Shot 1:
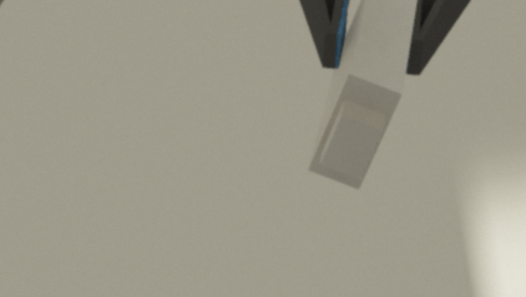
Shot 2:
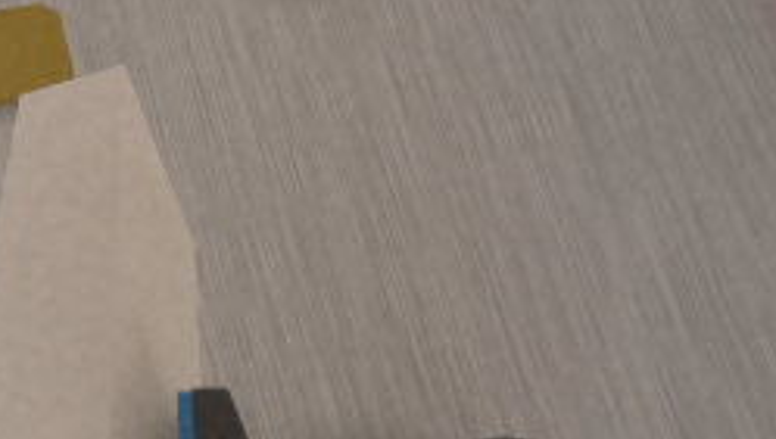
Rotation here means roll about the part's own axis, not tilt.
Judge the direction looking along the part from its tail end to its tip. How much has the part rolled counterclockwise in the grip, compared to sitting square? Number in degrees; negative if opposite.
17
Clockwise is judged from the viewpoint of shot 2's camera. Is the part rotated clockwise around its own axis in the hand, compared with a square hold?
No
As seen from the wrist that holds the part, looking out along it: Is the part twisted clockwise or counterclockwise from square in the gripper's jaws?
Counterclockwise
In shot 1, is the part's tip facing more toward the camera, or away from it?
Toward
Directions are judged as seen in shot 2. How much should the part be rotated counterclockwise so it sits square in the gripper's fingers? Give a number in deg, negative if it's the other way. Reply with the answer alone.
-17
